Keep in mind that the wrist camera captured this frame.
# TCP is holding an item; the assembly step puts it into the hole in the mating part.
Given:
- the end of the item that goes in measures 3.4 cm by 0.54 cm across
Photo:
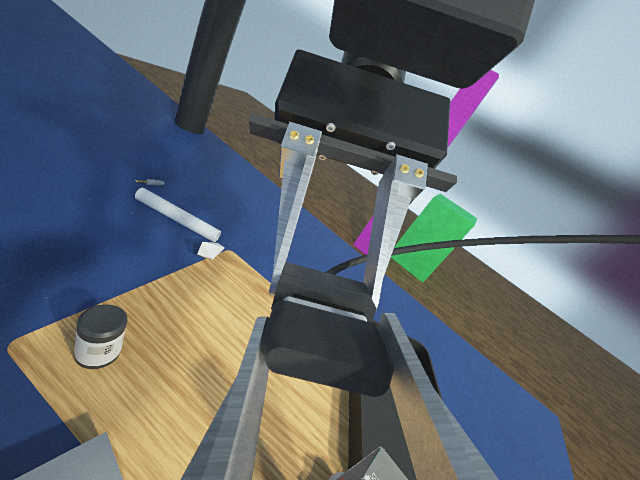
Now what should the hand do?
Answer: It's lined up and straight, so push it straight in.

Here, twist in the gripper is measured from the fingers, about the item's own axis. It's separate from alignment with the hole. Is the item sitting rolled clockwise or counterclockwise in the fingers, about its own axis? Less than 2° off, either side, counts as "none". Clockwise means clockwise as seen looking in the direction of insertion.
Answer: Clockwise

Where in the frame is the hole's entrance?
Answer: [323, 308]

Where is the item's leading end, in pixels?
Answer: [324, 312]

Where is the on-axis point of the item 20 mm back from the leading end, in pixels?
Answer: [326, 340]

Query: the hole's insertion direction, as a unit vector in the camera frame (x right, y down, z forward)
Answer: [-0.01, -0.22, 0.98]

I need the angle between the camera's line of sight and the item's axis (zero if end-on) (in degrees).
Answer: 26

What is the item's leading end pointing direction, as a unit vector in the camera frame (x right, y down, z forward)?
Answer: [-0.01, -0.21, 0.98]

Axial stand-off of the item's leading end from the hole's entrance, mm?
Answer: 2.9 mm

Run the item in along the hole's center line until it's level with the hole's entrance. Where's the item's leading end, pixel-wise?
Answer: [324, 308]
